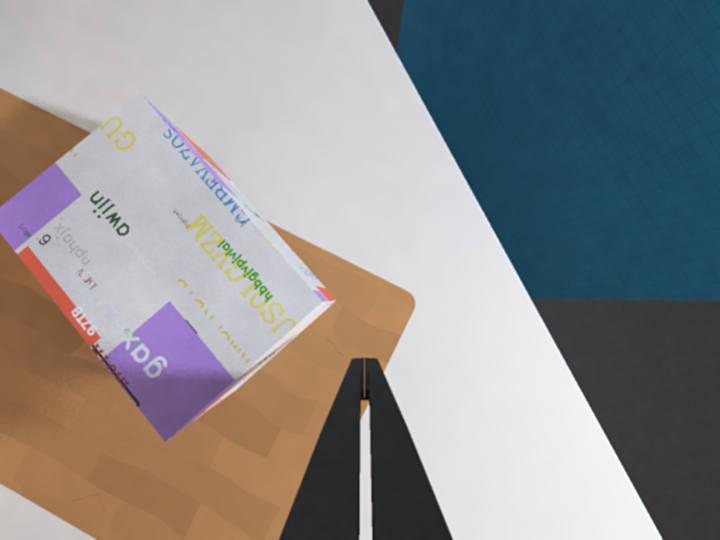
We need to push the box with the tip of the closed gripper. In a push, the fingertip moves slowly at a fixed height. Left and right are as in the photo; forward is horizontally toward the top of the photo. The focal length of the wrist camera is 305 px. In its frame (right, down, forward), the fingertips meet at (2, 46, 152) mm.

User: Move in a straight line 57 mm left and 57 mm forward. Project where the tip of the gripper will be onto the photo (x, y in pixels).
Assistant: (254, 248)

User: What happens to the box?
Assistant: It slides, and turns counterclockwise by about 20° (seen from above).

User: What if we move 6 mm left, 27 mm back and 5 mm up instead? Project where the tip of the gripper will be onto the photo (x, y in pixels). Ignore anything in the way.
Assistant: (352, 422)
